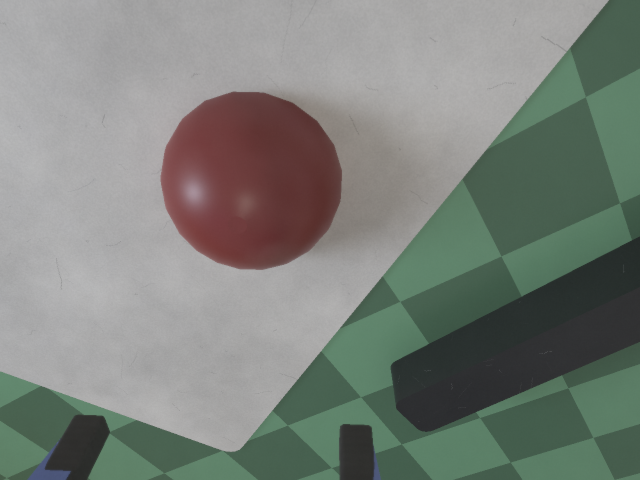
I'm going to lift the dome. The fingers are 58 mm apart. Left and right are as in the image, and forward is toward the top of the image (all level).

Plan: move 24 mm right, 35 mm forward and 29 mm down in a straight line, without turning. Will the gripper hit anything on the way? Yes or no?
No
